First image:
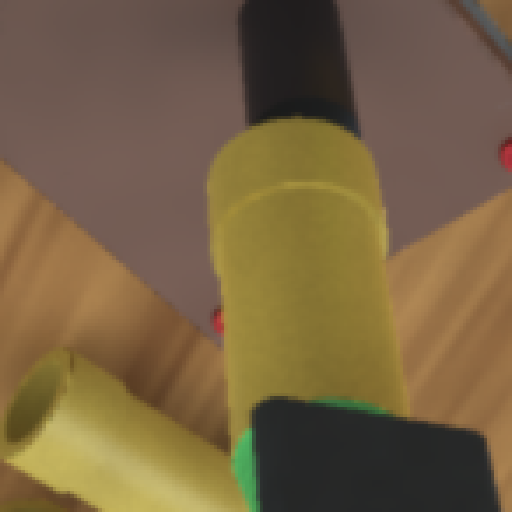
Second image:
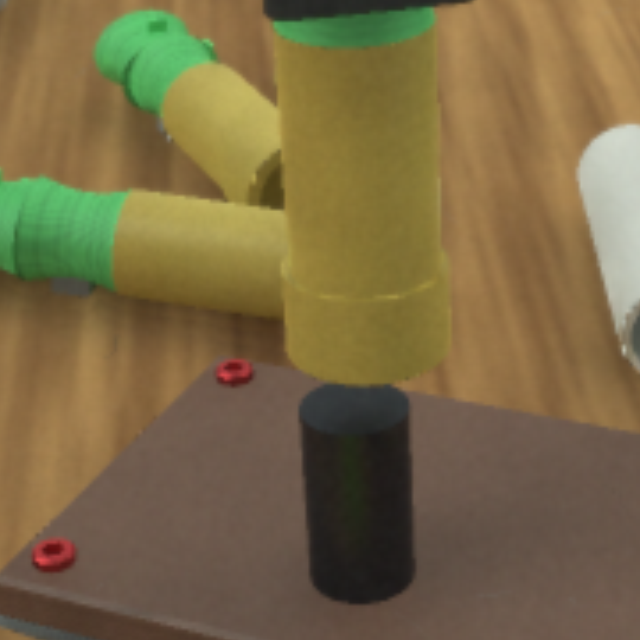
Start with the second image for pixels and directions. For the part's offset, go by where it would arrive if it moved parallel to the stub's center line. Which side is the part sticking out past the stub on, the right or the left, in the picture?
right

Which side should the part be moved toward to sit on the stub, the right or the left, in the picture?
left
